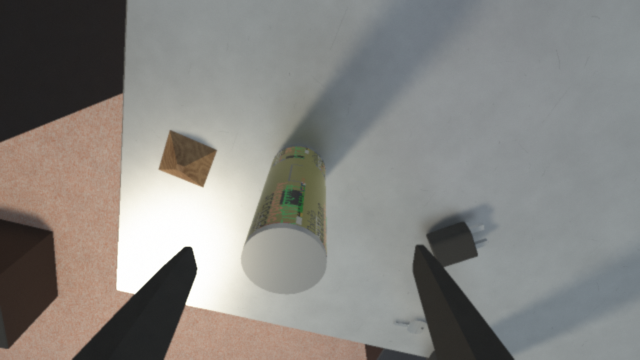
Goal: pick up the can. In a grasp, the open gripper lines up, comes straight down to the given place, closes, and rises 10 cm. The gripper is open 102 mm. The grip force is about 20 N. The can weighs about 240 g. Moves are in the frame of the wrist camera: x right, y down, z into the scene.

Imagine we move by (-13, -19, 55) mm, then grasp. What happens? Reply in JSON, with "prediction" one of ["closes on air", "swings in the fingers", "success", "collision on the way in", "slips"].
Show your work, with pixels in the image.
Open fingertips: (208, 206) and (368, 205)
Their height above the table: 112 mm
Way in: clear.
The fingers overlap it by 22 mm from their tips.
They meet a corner or a slope.
That's too steep for friction to hold.
Answer: {"prediction": "slips"}
